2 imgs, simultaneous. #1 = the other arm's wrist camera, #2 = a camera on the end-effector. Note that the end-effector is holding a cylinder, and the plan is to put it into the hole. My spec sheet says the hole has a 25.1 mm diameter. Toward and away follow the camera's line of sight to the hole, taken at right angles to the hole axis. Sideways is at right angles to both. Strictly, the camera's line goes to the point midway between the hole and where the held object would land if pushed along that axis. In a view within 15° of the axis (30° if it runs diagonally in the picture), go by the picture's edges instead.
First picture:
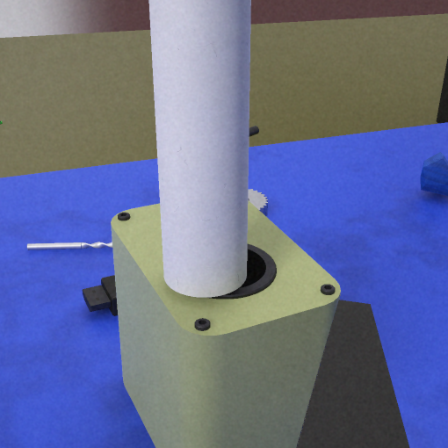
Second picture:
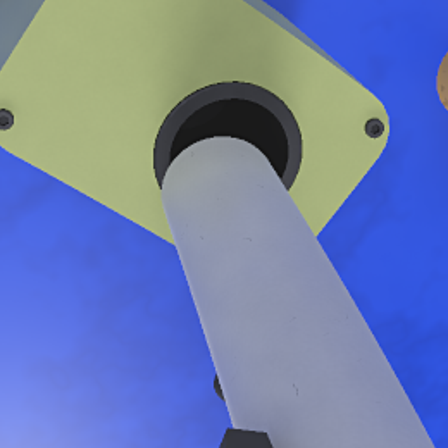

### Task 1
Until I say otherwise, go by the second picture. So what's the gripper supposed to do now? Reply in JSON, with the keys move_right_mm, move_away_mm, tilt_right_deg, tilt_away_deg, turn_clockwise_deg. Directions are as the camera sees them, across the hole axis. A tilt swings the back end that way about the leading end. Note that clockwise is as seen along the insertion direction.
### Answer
{"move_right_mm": 5.5, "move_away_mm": -5.4, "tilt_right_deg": 1, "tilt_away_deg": 1, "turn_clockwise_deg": 0}
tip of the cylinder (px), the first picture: [205, 274]
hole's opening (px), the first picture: [224, 265]
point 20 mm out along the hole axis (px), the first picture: [225, 206]
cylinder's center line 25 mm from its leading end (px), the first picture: [204, 197]
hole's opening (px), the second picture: [229, 156]
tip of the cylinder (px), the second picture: [218, 191]
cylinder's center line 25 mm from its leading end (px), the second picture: [245, 248]
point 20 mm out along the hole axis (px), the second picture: [254, 198]
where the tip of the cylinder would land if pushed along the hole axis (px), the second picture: [218, 190]
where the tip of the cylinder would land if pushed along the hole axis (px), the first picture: [205, 275]
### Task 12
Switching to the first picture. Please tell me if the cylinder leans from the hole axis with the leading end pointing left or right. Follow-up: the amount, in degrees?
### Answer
1.0° right
